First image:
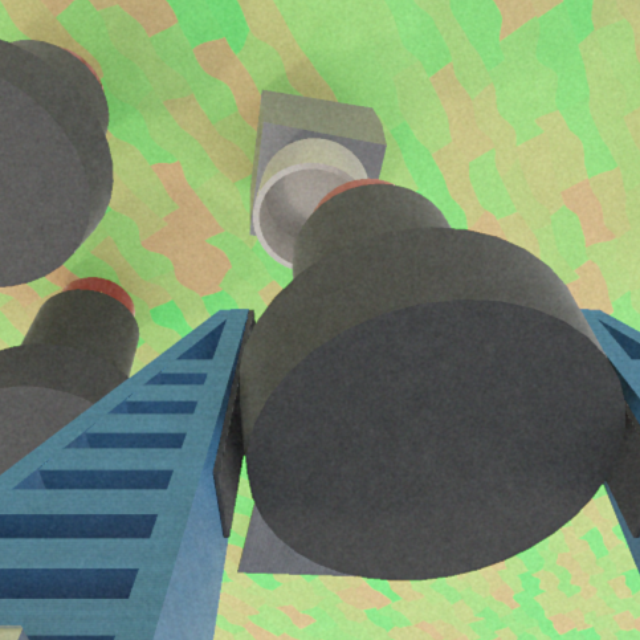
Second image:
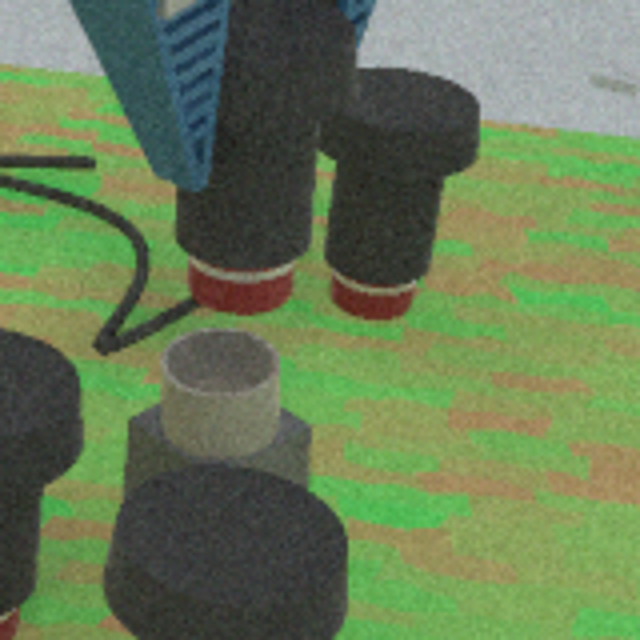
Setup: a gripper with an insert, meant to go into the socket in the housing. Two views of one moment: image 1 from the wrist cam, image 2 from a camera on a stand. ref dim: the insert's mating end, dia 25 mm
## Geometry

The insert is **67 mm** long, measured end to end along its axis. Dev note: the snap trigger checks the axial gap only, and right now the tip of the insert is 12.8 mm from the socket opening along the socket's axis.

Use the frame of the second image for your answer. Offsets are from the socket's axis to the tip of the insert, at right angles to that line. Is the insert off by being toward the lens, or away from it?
Away from the lens, 11.3 mm.
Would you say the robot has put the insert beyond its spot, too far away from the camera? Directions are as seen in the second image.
Yes
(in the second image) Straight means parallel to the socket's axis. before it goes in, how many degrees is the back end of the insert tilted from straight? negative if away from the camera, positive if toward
-5°
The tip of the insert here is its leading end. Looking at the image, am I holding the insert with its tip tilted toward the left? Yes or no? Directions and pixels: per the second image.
Yes
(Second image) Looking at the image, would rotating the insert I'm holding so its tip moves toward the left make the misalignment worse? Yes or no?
Yes
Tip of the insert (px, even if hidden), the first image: (364, 232)
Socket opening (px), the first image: (313, 220)
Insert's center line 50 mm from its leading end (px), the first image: (409, 374)
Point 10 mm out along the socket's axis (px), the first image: (311, 239)
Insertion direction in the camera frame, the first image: [0.00, -0.54, 0.84]
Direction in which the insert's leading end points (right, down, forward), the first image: [-0.09, -0.51, 0.85]
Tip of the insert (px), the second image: (240, 290)
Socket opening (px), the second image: (220, 361)
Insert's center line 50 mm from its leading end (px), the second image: (250, 97)
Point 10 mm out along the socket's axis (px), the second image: (221, 327)
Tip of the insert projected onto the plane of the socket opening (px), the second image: (239, 334)
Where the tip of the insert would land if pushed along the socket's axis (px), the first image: (362, 208)
